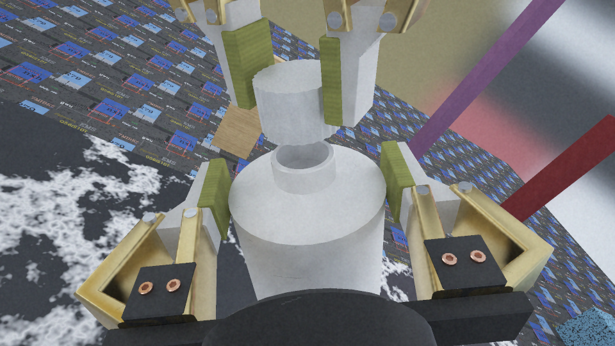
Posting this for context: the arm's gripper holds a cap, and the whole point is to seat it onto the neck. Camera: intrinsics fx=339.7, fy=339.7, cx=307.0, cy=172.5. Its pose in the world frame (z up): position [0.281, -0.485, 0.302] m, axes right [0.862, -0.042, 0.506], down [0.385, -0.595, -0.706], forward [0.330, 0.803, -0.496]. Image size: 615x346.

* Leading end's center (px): (301, 123)
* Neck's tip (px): (302, 153)
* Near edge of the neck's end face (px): (304, 171)
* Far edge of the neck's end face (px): (300, 137)
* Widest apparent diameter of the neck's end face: 62 px
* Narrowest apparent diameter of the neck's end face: 34 px
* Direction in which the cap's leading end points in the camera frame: [0.10, 0.79, 0.60]
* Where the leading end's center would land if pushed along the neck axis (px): (304, 146)

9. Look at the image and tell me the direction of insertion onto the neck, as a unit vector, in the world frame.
[0.58, 0.00, -0.81]

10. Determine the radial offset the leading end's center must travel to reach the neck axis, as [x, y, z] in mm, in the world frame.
[-0.8, -5.2, -0.6]

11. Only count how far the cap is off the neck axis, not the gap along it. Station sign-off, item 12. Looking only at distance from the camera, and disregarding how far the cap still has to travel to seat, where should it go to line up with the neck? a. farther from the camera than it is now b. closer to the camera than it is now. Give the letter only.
b

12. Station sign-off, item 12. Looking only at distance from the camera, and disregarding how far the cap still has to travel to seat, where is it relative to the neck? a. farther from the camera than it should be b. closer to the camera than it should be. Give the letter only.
a

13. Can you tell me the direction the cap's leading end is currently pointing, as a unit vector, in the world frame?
[0.59, 0.01, -0.81]
